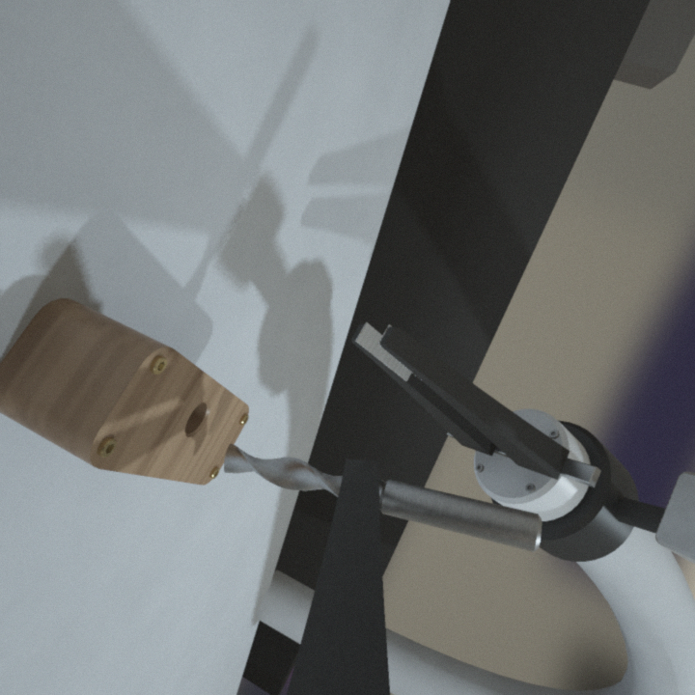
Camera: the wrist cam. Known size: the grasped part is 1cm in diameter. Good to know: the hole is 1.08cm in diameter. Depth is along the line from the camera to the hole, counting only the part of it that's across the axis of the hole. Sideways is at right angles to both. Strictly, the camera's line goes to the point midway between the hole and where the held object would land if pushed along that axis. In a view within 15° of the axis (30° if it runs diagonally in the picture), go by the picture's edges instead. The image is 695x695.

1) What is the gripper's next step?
Tilt the grasped part's back end 12° down in the image and 10° farther from the camera, pivoting on its leading end. Move the grasped part 6 mm up in the image and 14 mm closer to the camera. Then push it straight in.
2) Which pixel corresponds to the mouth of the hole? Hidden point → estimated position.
[198, 419]
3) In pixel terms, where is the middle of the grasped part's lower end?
[228, 457]
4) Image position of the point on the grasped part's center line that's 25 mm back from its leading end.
[296, 474]
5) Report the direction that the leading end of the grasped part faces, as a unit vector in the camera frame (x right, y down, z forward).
[-0.94, -0.14, 0.31]
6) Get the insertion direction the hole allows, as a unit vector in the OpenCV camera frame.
[-0.89, -0.39, 0.22]
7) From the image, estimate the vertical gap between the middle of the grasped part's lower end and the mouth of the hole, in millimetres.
10
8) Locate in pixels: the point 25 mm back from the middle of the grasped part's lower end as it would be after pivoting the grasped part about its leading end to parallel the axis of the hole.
[293, 492]
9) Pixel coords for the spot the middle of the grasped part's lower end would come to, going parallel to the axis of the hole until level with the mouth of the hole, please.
[203, 444]
